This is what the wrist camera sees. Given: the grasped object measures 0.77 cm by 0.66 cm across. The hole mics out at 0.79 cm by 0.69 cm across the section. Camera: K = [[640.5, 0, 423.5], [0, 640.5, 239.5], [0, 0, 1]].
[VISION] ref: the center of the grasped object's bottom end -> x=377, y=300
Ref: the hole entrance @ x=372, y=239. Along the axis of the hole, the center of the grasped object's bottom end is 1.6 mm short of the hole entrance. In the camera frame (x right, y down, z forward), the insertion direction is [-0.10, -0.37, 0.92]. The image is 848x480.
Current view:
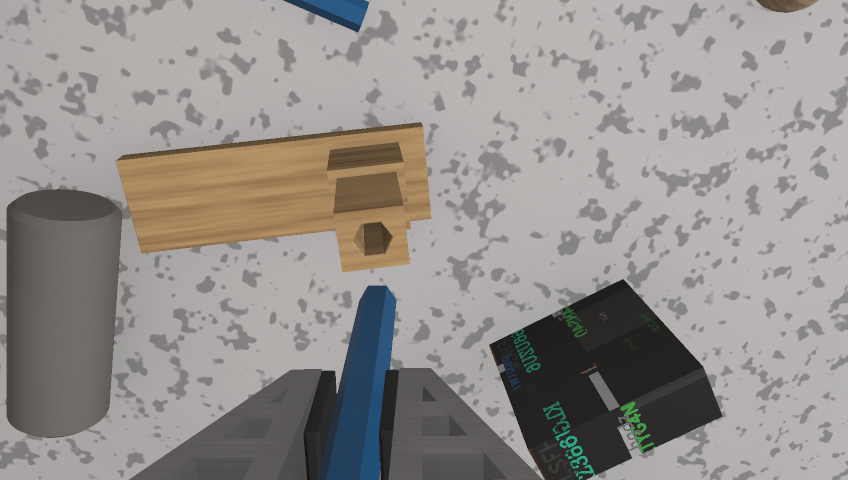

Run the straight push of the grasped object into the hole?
Not yet. Tilt the grasped object's back end 5.4° to the right and 4.1° further from the camera, pivoting on its tip. Roll it 4.7° anticlockwise, as seen from its back end. Move the grasped object 12.9 mm nearer to the camera. Then slide it straight in.

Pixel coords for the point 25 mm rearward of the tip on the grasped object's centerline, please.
x=368, y=359

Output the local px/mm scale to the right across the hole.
5.0

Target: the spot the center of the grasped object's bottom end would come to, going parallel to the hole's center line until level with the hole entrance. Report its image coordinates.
x=377, y=297

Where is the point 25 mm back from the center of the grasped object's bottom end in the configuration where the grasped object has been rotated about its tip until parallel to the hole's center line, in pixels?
x=382, y=368
